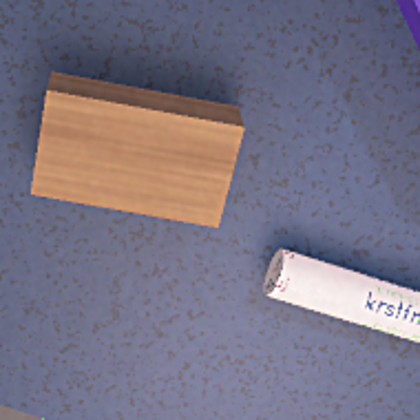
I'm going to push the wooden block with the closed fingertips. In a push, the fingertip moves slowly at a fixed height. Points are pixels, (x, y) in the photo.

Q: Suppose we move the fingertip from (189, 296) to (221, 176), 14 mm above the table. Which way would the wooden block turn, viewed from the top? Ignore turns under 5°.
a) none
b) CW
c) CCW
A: c

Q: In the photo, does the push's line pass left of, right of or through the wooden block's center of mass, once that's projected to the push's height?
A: Right of it

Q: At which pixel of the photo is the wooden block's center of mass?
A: (135, 150)

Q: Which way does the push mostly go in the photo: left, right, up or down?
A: up
